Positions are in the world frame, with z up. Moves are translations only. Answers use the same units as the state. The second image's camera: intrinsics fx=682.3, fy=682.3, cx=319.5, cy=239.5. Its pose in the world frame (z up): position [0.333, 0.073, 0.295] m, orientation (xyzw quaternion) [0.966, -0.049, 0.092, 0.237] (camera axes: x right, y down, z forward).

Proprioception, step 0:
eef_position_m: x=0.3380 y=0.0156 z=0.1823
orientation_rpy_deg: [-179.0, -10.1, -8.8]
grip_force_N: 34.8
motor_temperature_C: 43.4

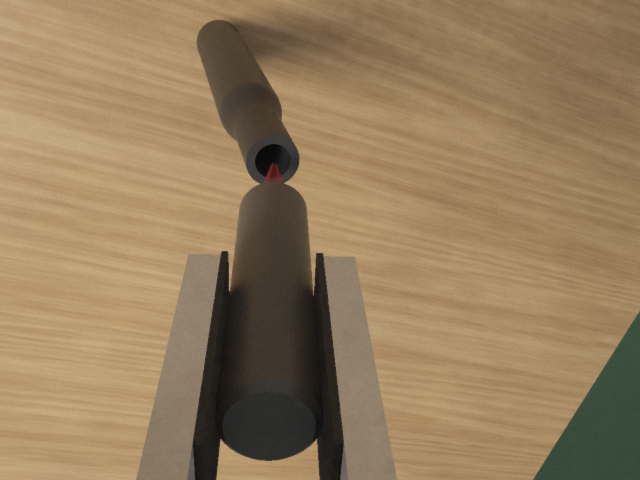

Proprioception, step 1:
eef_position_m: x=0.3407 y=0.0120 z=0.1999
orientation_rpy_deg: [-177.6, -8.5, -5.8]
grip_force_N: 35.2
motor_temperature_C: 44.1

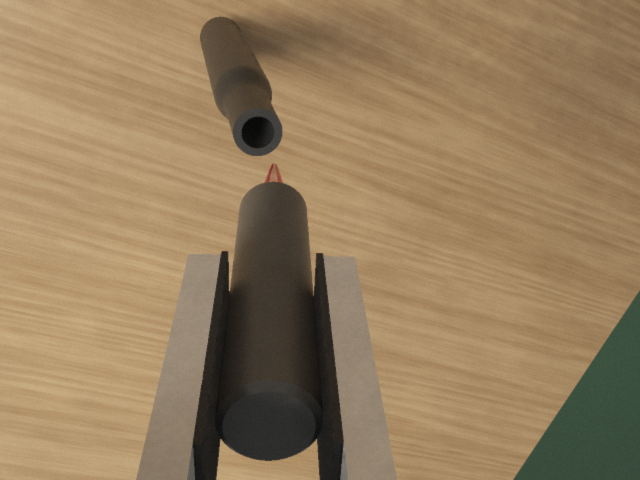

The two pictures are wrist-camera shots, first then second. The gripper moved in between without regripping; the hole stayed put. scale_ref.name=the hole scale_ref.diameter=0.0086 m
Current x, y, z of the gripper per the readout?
x=0.3407 y=0.0120 z=0.1999
